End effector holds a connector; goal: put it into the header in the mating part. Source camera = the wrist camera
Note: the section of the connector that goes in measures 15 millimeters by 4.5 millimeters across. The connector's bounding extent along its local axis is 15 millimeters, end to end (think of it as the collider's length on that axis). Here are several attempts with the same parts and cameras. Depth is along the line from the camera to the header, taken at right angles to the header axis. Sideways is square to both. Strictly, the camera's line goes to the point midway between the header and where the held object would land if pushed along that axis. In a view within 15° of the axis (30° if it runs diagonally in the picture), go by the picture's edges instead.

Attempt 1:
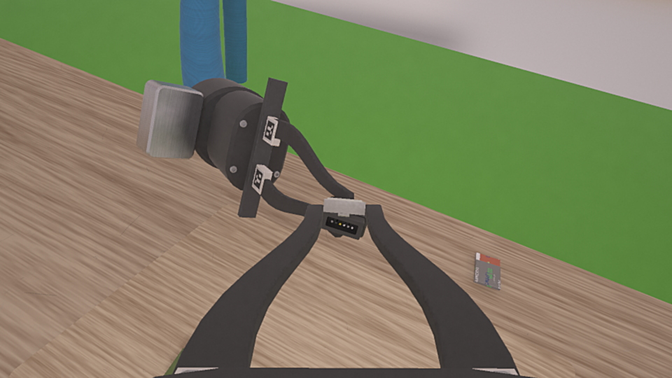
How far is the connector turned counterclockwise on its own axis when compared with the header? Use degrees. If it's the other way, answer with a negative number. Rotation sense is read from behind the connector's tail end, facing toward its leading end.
12
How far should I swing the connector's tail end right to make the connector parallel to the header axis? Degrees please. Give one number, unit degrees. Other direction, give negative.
-3
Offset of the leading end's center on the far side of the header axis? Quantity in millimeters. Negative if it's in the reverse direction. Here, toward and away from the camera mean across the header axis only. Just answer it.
-13.9
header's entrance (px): (341, 225)

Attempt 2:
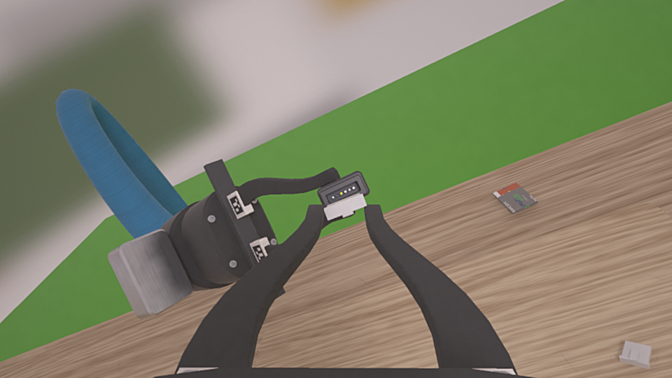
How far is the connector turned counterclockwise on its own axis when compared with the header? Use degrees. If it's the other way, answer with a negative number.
-4
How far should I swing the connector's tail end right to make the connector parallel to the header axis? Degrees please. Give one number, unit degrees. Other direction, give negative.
0
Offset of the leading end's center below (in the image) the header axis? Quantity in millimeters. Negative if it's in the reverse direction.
4.7
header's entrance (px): (343, 192)

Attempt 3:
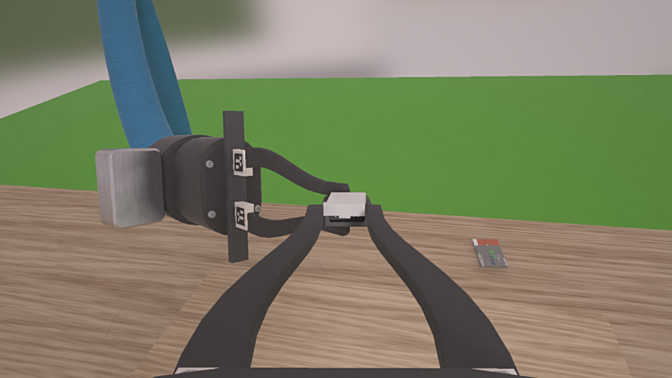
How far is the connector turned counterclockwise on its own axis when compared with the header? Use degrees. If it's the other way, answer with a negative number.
1
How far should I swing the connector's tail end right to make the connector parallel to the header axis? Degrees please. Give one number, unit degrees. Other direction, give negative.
7
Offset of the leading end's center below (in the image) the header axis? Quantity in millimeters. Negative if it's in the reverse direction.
-8.8
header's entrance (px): (347, 216)

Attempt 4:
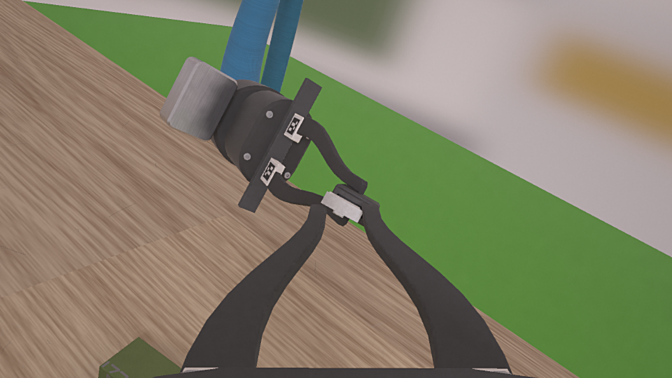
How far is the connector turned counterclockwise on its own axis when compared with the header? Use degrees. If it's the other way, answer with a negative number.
0
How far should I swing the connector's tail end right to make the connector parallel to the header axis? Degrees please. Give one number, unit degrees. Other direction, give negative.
-9
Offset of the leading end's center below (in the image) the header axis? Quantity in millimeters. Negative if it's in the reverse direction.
-1.2
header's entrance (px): (349, 205)

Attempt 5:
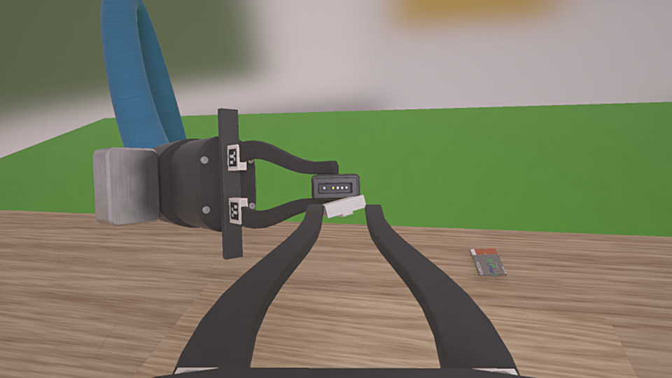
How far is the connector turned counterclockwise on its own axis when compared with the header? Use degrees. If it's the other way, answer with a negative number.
13
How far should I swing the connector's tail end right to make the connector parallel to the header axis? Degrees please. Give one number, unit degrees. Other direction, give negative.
-17
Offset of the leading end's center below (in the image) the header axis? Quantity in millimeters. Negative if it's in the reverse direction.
7.6
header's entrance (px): (335, 188)

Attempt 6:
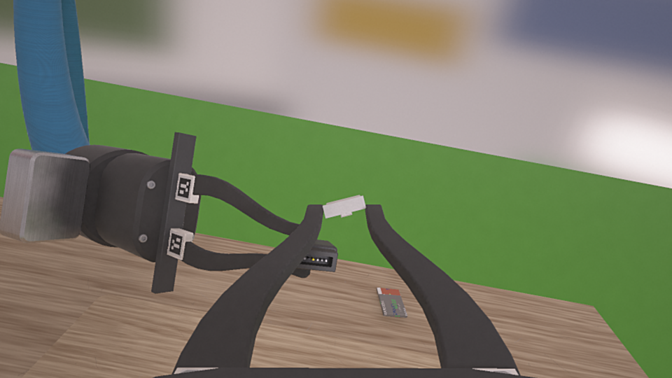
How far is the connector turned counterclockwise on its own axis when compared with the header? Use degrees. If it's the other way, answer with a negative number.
23
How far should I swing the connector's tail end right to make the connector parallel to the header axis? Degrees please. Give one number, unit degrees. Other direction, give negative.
14
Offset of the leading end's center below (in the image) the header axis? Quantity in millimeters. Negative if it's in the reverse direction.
-26.3
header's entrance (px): (316, 260)

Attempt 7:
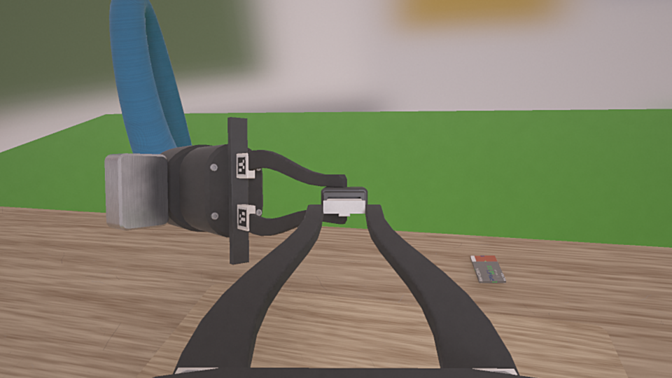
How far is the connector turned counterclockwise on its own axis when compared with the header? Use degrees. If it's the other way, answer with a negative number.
0
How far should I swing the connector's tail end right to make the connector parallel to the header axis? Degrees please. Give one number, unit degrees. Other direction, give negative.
0
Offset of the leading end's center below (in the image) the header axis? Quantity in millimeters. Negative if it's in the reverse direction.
0.0
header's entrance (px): (344, 201)

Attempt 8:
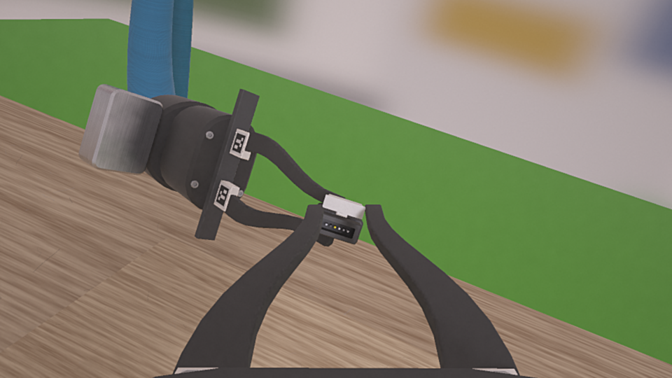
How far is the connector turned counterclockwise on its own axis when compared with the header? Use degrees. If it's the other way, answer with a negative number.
1
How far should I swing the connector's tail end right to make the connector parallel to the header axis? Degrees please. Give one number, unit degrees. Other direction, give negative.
3
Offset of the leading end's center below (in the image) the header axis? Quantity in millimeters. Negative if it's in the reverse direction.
-10.9
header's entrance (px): (337, 228)
